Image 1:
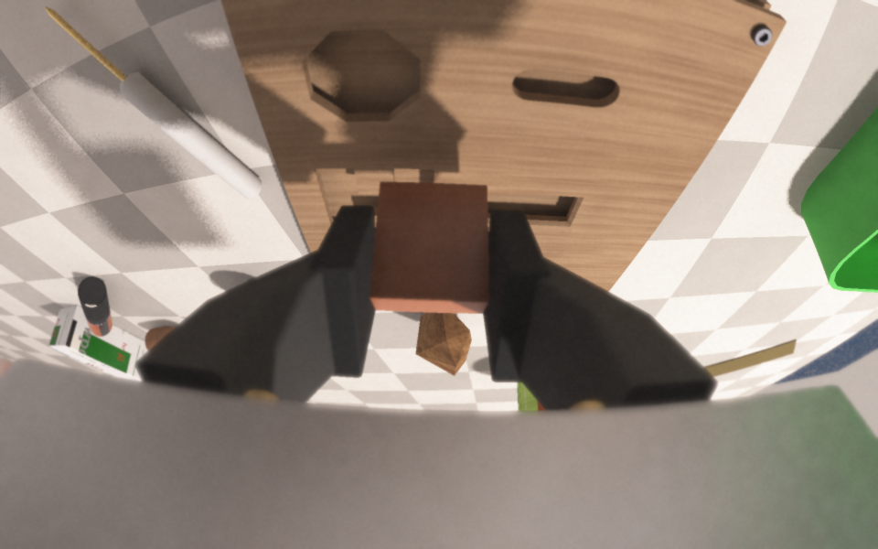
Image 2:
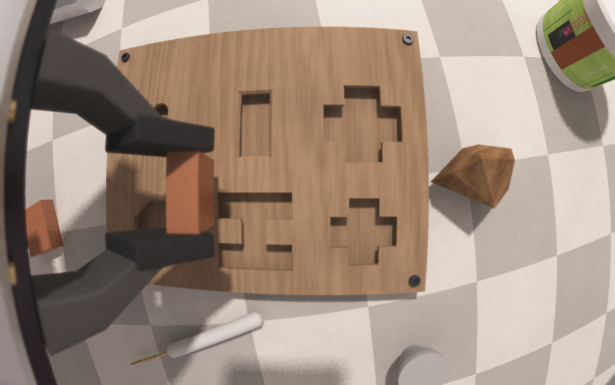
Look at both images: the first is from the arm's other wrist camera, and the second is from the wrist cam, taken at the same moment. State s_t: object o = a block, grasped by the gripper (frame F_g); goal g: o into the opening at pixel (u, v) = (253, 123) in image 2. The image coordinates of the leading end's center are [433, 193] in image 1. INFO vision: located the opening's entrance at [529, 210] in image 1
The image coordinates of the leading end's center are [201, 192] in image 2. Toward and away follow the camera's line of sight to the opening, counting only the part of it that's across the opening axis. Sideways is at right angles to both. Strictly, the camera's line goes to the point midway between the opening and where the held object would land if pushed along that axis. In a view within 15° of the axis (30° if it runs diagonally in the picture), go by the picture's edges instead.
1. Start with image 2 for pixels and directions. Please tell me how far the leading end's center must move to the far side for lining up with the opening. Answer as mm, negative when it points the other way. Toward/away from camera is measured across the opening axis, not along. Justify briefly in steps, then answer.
Image 2: leading end at [201, 192], opening at [253, 123]
Image 1: leading end at [433, 193], opening at [529, 210]
Let g be the gap along the axis, d the offset away from image 2's camera, and s the offset downward in image 2
s ≈ 34.7 mm
In image 2 it looks -5.1 mm out along the axis: 0.31 g + 0.86 d - 0.4 s = -5.1
In image 1 it looks -7.2 mm out along the axis: 0.81 g - 0.46 d - 0.37 s = -7.2
Solving: g = 10.6 mm, d = 6.4 mm
So: -6.4
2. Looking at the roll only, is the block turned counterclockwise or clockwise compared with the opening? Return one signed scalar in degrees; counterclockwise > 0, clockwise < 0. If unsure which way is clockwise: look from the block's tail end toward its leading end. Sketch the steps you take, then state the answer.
Across its leading end, its midline runs from [201, 160] to [201, 224]
Matched to the opening, that would run from [201, 160] to [201, 224]
So it's rolled about 0°
So: 0
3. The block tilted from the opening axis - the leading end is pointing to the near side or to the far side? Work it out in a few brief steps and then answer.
If it were straight, the block would be seen about 22° from end-on
It's seen about 12° from end-on
Its tail end leans 22 - 12 = 10° to the near side, so its leading end points to the far side
So: Far side
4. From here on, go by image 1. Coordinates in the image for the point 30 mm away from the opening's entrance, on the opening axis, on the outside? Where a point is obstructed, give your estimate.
[539, 299]
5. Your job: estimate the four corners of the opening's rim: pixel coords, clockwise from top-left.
[486, 194], [579, 199], [567, 224], [481, 220]
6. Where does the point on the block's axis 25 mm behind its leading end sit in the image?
[429, 289]
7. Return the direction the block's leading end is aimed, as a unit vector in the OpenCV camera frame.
[0.03, -0.95, 0.32]
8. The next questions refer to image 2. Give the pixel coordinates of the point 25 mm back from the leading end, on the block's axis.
[185, 192]
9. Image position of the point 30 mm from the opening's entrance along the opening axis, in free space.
[235, 103]
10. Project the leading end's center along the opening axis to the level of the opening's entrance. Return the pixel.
[210, 192]
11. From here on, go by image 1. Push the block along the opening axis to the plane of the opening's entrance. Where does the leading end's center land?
[434, 162]
